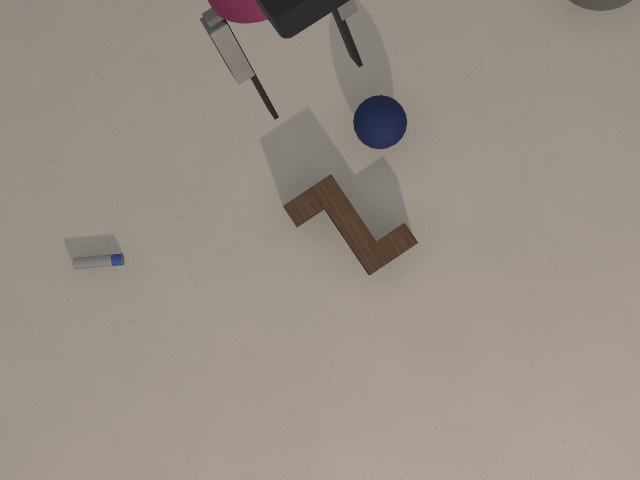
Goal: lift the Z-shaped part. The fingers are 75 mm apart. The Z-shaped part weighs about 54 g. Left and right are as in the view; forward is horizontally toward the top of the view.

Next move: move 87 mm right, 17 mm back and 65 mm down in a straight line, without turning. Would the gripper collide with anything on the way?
Yes
